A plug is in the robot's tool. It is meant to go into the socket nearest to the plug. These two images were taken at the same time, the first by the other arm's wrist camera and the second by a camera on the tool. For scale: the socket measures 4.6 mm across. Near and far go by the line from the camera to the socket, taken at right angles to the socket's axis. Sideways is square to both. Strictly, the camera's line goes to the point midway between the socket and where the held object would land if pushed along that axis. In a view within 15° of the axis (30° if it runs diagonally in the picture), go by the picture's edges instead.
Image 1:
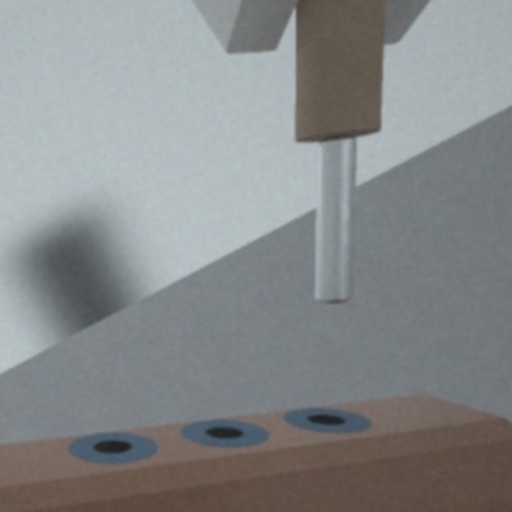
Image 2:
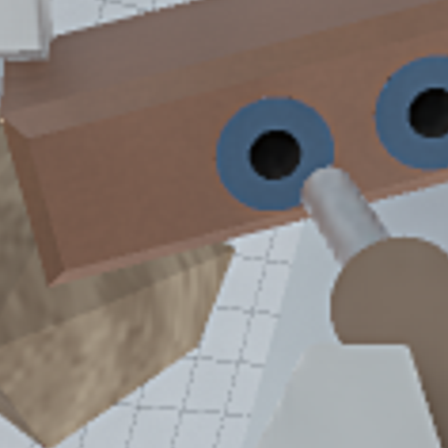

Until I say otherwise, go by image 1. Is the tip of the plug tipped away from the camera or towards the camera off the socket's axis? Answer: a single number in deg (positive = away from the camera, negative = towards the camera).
2
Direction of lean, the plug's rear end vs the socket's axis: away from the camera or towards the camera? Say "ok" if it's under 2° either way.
ok
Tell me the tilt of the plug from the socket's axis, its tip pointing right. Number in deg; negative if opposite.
2
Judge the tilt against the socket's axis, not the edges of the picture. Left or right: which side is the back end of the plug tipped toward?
Left
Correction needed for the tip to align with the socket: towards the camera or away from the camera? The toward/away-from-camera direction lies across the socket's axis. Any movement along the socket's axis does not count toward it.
Away
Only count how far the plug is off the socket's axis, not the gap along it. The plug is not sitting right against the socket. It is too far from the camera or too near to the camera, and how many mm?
Too near to the camera, by 3.3 mm.
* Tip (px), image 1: [333, 302]
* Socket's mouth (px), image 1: [326, 420]
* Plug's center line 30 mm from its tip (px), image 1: [339, 13]
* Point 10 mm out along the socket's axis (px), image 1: [330, 341]
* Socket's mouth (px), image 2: [275, 154]
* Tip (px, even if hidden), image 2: [326, 190]
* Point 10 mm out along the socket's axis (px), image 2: [296, 201]
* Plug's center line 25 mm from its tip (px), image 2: [433, 359]
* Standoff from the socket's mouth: 15.2 mm
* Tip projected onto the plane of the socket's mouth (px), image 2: [290, 119]
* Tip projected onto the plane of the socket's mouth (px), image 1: [326, 428]
